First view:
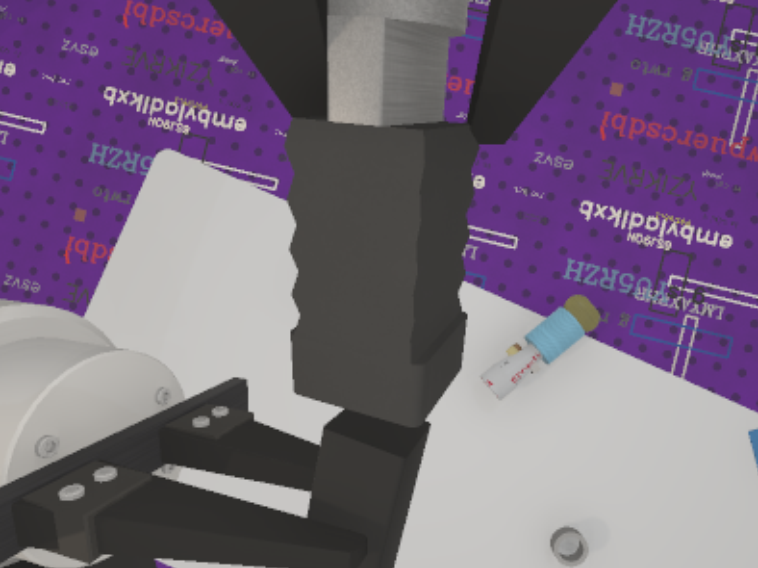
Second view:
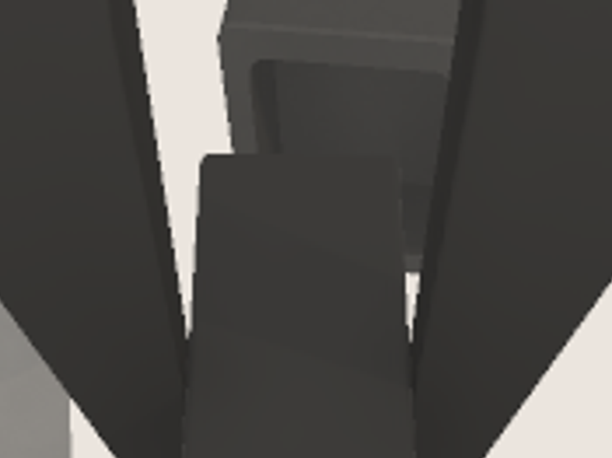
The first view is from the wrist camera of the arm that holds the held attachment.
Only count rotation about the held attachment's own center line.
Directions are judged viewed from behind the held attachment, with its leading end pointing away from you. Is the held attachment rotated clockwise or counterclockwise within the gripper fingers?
clockwise
